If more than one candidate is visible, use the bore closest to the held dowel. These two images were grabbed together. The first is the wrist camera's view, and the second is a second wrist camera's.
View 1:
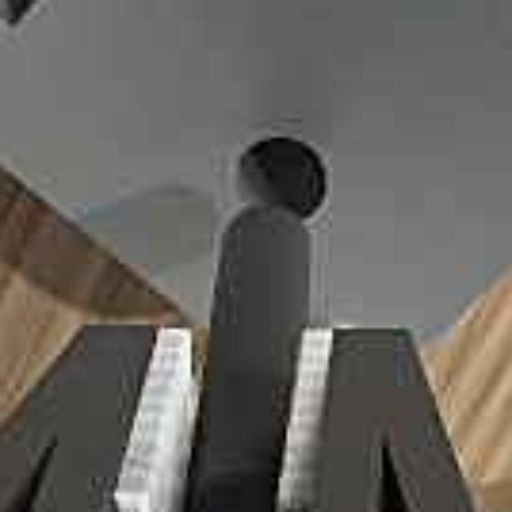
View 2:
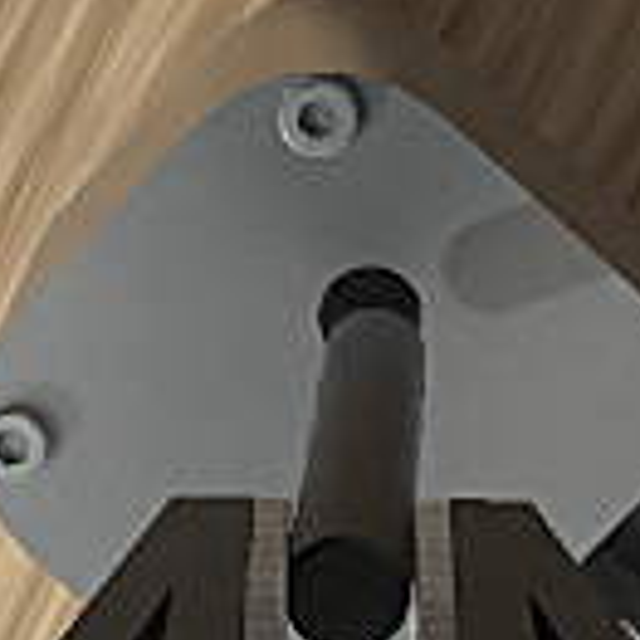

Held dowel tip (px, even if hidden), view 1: (267, 244)
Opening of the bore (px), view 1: (281, 181)
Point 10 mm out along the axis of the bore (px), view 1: (270, 233)
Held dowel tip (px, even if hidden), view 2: (375, 355)
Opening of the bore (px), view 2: (370, 316)
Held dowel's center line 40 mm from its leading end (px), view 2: (346, 592)
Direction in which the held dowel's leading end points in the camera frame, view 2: [0.07, -0.23, 0.97]
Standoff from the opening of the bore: 11 mm
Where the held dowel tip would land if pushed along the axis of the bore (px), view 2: (374, 308)
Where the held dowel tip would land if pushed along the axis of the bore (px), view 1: (278, 188)

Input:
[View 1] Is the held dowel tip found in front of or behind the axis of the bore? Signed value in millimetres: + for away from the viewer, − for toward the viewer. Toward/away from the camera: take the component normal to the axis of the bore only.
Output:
+1

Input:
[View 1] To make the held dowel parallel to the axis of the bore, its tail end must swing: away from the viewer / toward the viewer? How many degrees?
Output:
Away, 1 degree

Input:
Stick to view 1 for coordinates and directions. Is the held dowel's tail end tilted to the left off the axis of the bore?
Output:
No

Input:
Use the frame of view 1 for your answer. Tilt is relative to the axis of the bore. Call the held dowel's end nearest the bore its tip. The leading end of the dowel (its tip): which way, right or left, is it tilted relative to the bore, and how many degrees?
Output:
Left, 2°

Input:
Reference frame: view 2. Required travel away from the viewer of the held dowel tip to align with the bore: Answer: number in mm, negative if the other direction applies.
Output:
+1
